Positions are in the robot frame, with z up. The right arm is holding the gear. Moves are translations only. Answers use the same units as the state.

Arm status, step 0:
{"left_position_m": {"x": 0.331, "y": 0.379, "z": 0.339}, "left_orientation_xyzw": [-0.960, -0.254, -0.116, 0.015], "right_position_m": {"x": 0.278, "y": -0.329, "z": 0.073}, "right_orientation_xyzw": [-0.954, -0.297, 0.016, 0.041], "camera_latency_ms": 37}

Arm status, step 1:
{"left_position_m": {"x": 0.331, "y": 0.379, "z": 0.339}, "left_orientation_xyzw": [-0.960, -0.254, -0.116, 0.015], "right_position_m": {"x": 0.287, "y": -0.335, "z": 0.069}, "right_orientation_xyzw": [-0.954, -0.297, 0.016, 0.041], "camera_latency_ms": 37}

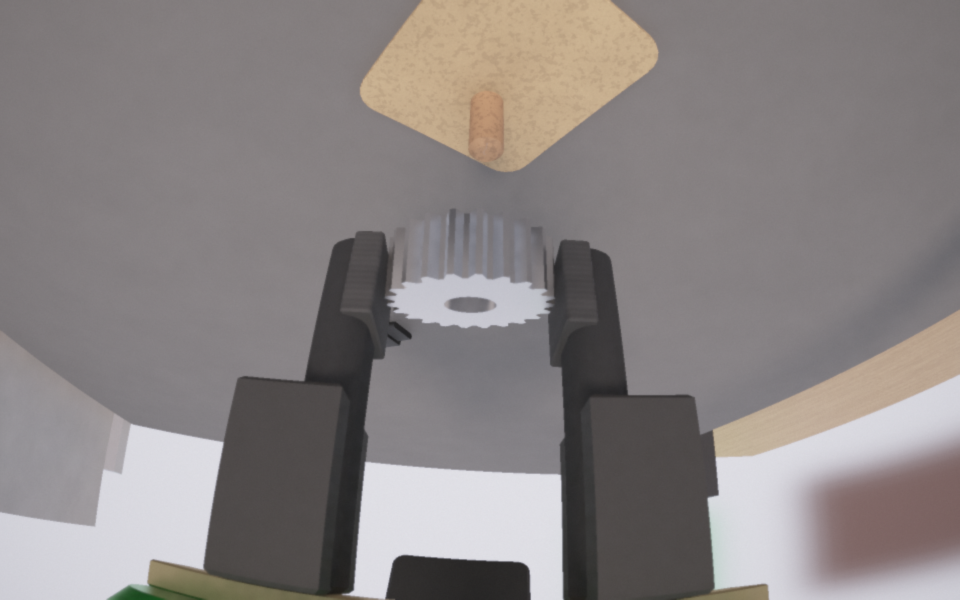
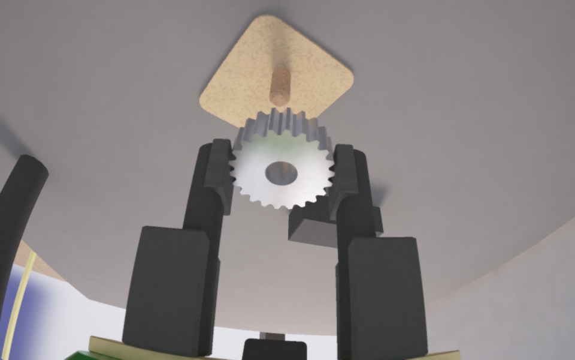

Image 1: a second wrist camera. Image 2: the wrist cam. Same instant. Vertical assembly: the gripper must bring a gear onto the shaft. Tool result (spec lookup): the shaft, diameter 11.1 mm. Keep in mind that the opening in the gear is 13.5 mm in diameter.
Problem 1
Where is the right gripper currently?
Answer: {"x": 0.287, "y": -0.335, "z": 0.069}
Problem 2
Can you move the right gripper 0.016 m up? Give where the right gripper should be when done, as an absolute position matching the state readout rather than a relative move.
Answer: {"x": 0.287, "y": -0.335, "z": 0.085}
